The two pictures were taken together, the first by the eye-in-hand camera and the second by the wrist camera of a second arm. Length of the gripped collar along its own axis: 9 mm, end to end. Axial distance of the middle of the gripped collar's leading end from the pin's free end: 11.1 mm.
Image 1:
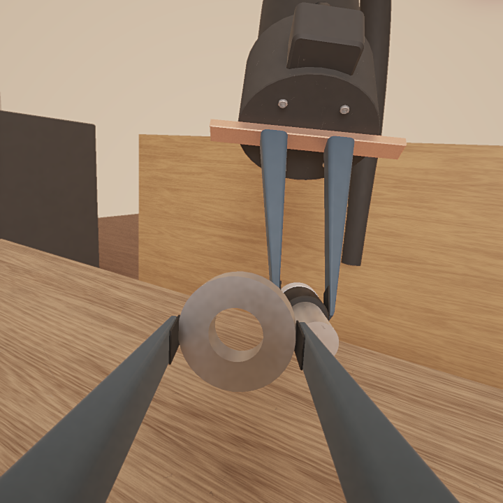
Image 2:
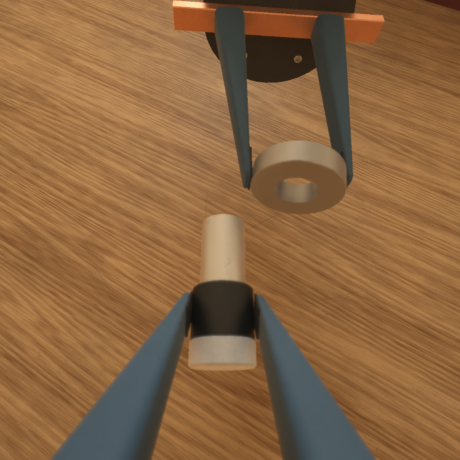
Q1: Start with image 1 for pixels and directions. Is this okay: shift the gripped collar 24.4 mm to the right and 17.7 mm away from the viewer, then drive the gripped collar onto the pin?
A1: No. Tilt the gripped collar's rear end 8° to the right and 4° away from the viewer, pivoting on its leading end. Then make that move, and slide it straight on.
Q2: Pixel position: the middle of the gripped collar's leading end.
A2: (240, 325)
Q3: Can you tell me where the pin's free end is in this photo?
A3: (316, 343)
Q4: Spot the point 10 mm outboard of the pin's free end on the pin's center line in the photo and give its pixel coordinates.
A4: (322, 354)
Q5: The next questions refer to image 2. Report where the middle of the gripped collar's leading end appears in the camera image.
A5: (296, 190)
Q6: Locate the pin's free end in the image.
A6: (223, 224)
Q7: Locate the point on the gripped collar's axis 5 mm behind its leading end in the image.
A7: (297, 180)
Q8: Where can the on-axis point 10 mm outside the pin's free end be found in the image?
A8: (223, 203)
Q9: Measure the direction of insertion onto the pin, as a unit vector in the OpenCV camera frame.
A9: [0.00, 0.89, -0.45]
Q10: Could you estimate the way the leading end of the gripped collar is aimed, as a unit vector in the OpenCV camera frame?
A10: [-0.15, 0.88, -0.44]
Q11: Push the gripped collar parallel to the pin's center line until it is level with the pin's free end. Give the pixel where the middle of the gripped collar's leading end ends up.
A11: (299, 215)
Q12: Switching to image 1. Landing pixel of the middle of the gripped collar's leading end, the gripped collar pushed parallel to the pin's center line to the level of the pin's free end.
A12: (240, 315)
